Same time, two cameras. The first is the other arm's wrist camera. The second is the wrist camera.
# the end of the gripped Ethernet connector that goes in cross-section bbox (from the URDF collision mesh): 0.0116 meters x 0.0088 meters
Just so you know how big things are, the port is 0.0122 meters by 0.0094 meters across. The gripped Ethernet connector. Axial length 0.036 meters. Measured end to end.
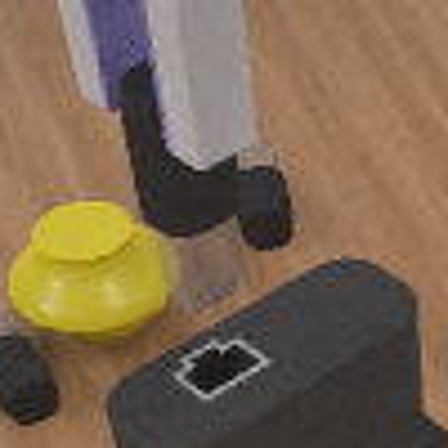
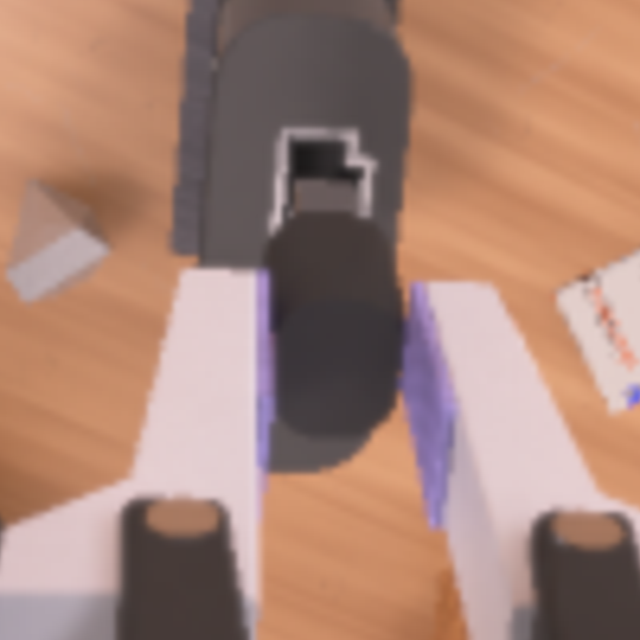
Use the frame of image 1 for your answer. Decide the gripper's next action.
It's lined up and straight, so slide it straight in.
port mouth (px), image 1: (221, 369)
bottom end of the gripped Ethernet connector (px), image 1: (208, 293)
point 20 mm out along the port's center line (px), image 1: (203, 265)
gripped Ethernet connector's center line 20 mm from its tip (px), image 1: (187, 179)
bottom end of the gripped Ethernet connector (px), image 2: (319, 228)
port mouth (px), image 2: (314, 185)
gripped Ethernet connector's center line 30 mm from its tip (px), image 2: (333, 341)
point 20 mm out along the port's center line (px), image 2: (322, 245)
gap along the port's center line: 14.9 mm
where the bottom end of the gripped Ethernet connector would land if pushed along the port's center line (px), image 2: (314, 185)
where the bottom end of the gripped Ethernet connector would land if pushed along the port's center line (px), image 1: (221, 369)

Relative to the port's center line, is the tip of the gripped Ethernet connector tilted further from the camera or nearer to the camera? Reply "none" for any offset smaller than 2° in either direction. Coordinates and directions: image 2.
none
